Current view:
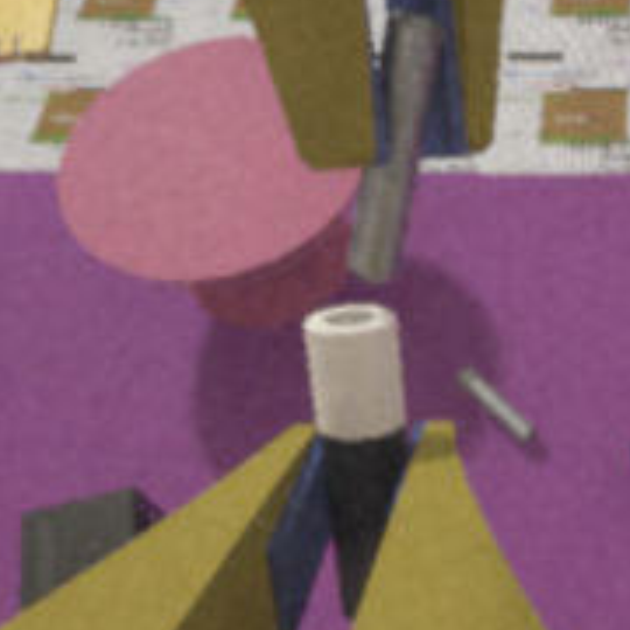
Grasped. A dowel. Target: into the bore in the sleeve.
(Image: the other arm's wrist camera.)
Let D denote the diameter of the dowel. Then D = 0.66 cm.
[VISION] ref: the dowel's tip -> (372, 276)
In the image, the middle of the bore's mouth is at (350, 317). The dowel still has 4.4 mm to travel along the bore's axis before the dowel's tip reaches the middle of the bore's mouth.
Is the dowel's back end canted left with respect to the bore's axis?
No

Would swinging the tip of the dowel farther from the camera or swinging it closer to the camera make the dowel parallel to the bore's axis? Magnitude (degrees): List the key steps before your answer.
If it were straight, the dowel would be seen about 76° from end-on
It's seen about 72° from end-on
Its back end leans 76 - 72 = 4° closer to the camera, so its tip points farther from the camera
Answer: Closer, 4 degrees

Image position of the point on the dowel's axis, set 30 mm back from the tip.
(415, 19)

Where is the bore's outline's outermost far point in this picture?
(349, 310)

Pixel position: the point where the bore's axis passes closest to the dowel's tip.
(346, 282)

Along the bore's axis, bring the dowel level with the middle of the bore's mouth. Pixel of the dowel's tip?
(376, 310)

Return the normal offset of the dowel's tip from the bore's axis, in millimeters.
3.9 mm
